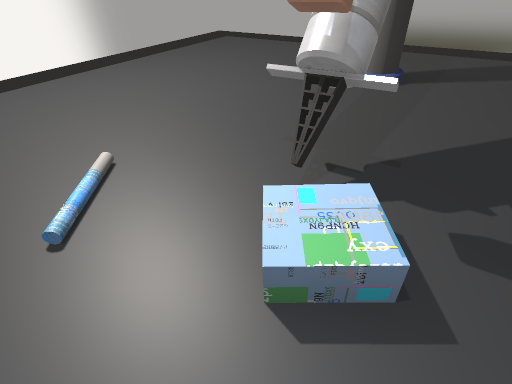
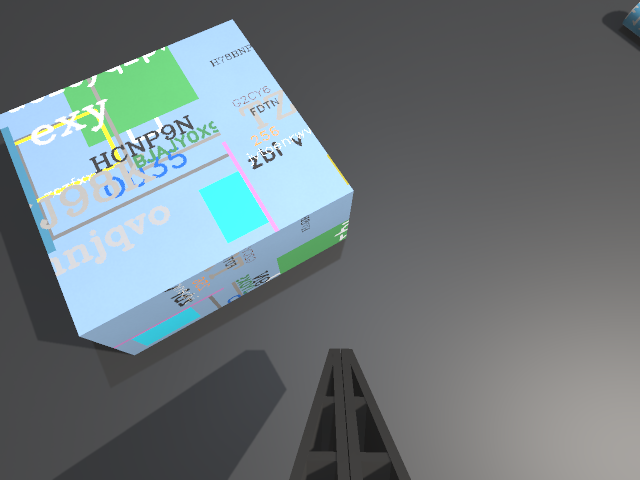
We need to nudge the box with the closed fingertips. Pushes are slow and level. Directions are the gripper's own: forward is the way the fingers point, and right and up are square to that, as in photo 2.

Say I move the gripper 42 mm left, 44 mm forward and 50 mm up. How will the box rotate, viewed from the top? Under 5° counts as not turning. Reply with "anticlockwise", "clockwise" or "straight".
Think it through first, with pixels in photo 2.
The push goes from [339, 371] to [218, 169].
In photo 2, it goes mostly up.
The center of mass is at [185, 182]. Projected to the push's height, it's at [175, 165].
The push's line passes right of the center of mass.
Pushing up, right of the center of mass, turns it counterclockwise.
Answer: anticlockwise

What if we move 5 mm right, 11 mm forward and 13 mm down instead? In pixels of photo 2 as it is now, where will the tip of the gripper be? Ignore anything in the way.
[353, 385]

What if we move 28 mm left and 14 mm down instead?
[244, 410]

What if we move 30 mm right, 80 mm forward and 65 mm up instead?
[409, 118]
